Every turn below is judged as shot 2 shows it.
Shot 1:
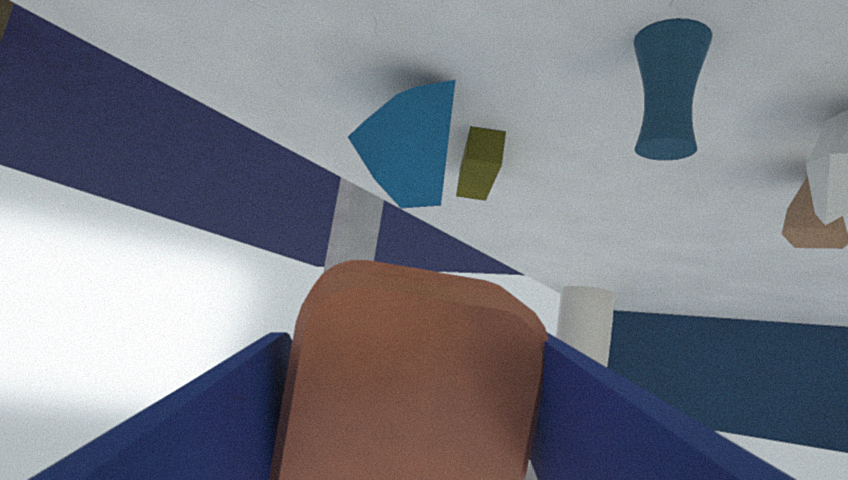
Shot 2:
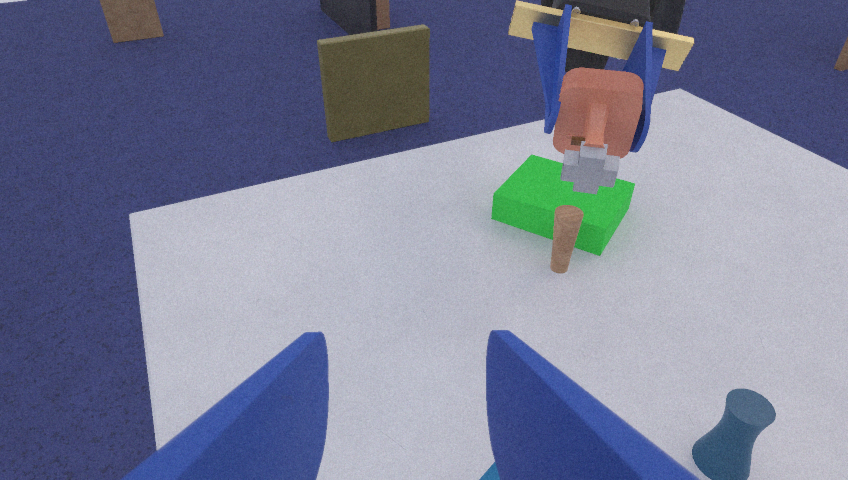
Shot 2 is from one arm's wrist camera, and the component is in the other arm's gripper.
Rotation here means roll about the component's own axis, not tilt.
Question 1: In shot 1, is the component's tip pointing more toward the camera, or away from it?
Away

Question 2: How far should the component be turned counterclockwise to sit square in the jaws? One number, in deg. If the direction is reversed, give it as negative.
-11

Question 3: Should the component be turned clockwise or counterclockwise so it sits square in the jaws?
Clockwise
